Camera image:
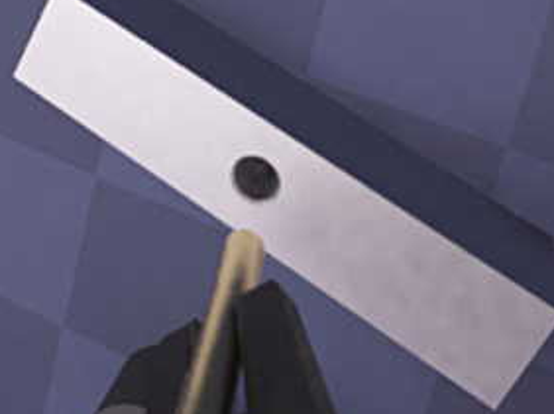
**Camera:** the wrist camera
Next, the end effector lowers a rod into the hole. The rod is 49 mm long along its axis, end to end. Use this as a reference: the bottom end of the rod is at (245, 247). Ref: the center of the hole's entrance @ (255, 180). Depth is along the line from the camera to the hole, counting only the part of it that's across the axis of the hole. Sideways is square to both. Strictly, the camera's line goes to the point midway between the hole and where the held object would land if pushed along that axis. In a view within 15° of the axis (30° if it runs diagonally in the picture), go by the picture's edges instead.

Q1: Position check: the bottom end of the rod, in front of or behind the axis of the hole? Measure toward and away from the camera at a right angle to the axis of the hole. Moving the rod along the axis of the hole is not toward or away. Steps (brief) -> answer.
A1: Tip at (245, 247), hole at (255, 180)
Gap along the axis ≈ 15.3 mm
Pushed straight in, it lands at (267, 201)
Its miss has a component of 12.0 px away from the viewer
Scale that way ≈ 5.08 px/mm
Offset = 12.0 / 5.08 = 2.4 mm
Final answer: behind
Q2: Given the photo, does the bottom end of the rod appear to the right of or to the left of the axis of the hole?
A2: right
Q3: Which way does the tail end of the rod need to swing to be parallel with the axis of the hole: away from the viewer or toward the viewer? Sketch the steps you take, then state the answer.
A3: Tip at (245, 247)
30 mm back along its center line: (217, 359)
If it were straight, that would be at (184, 372)
The difference has a component of 27.7 px toward the viewer
At about 6.66 px/mm, that's 27.7 / 6.66 = 4.2 mm
Its tail end leans asin(4.2 / 30) = 8° that way, so its tip points away from the viewer
Final answer: away
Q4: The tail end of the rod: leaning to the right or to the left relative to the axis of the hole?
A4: right
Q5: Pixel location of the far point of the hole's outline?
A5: (246, 198)
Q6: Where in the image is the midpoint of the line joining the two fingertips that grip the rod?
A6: (223, 316)
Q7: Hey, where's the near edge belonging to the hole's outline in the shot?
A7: (264, 161)
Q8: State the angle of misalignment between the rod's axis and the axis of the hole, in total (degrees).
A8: 10
